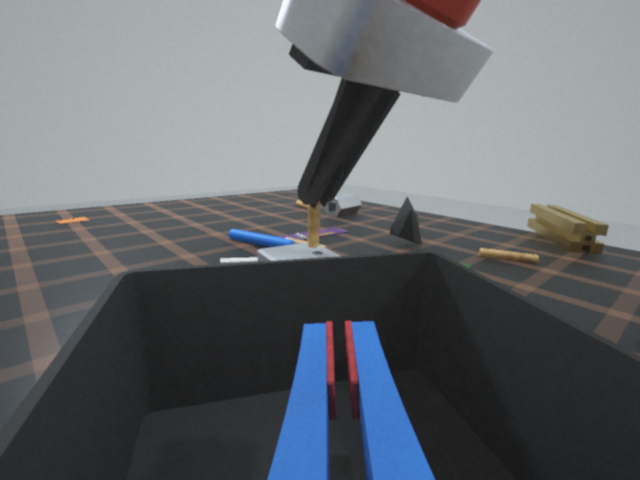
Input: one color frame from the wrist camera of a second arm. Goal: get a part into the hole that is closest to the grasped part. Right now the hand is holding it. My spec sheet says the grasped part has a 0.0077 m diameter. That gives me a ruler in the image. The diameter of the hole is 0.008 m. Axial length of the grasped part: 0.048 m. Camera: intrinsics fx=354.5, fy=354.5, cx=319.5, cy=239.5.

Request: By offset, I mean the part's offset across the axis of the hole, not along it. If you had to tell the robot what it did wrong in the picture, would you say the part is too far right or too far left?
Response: I'd say it's too far left.
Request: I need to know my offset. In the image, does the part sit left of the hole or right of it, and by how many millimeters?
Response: Left of it, 3.2 mm
